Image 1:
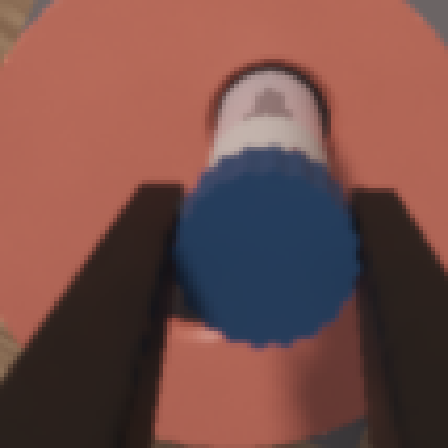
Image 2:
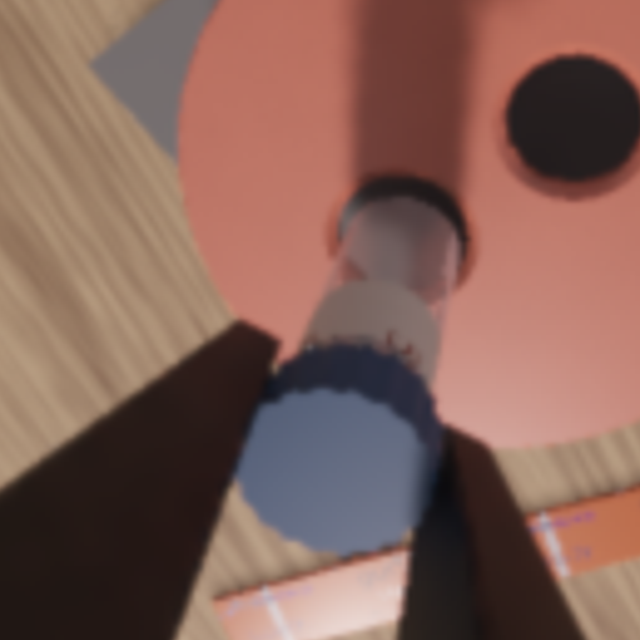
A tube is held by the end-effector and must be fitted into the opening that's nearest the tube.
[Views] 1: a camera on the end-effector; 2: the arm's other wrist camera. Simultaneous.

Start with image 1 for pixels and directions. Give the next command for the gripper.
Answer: It's lined up and straight, so push it straight in.
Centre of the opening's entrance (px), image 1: [273, 124]
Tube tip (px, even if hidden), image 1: [269, 119]
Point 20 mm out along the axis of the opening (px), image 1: [272, 165]
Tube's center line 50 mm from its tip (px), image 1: [266, 249]
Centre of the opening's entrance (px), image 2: [402, 240]
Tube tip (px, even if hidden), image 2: [402, 247]
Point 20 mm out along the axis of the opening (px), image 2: [381, 307]
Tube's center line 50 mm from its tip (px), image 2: [338, 457]
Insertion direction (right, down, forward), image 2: [0.09, -0.43, 0.90]
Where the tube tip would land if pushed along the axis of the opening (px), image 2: [402, 246]
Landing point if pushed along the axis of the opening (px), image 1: [269, 119]
